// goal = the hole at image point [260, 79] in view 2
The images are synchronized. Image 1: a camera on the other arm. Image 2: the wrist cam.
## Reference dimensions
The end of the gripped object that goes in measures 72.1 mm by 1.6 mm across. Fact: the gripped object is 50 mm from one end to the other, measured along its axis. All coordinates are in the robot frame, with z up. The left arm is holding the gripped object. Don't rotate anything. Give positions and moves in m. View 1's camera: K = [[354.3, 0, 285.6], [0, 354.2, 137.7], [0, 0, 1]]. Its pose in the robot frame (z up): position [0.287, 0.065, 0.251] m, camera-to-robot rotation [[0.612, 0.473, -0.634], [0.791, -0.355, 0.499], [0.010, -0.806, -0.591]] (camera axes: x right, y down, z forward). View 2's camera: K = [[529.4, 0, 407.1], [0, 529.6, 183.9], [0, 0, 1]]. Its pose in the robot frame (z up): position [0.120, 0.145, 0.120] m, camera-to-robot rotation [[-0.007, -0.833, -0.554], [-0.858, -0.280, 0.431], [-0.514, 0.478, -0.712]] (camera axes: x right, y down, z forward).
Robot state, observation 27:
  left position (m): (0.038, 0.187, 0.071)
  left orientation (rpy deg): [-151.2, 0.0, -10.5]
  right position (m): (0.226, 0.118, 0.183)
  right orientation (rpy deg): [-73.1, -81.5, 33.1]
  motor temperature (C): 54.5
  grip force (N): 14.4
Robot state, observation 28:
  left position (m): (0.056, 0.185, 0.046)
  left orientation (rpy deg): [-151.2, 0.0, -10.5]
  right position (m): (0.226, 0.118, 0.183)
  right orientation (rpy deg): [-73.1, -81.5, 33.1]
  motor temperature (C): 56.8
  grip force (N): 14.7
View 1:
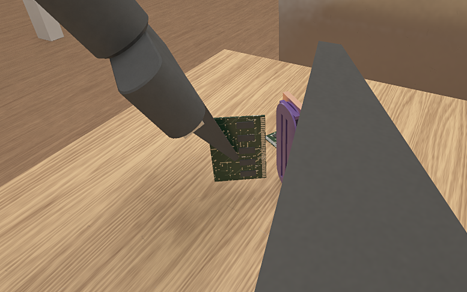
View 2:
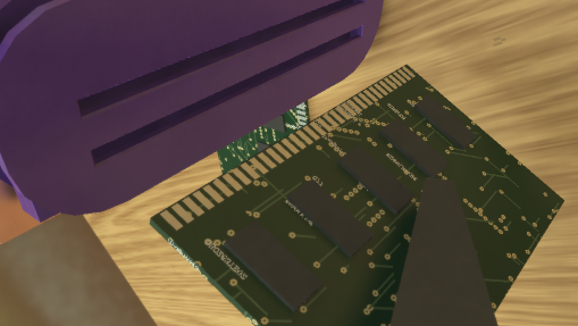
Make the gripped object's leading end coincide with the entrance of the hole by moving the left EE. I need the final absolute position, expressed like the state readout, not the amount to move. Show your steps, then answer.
Now at (0.056, 0.185, 0.046)
Move by (0.005, 0.015, -0.003)
x: 0.056 + 0.005 = 0.061
y: 0.185 + 0.015 = 0.200
z: 0.046 - 0.003 = 0.043
So: (0.061, 0.200, 0.043)

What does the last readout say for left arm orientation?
[-151.2, 0.0, -10.5]

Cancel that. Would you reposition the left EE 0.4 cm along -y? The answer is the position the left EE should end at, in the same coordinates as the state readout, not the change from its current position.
(0.056, 0.181, 0.046)
